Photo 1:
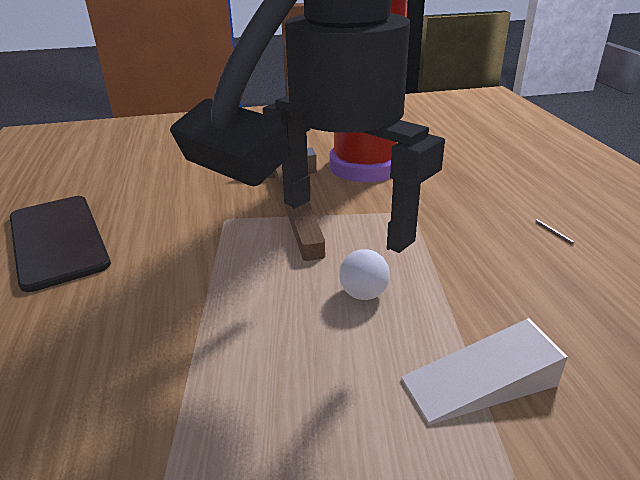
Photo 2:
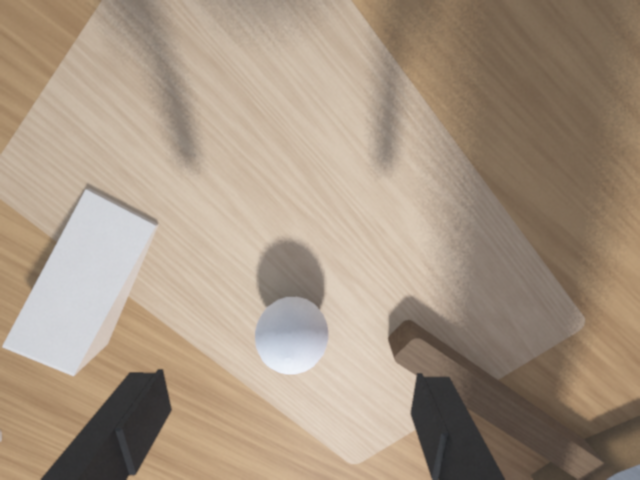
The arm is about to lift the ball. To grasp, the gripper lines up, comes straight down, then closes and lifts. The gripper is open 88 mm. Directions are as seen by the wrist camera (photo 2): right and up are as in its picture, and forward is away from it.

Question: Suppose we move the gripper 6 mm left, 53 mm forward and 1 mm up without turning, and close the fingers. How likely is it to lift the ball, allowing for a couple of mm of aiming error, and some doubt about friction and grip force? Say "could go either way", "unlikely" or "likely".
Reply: could go either way

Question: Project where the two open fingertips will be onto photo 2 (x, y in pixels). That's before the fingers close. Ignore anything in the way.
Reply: (208, 337) and (369, 339)

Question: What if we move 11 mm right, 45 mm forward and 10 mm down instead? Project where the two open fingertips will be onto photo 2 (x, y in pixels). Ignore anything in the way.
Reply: (236, 363) and (405, 366)

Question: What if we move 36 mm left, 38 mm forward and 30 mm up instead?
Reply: (137, 288) and (315, 291)
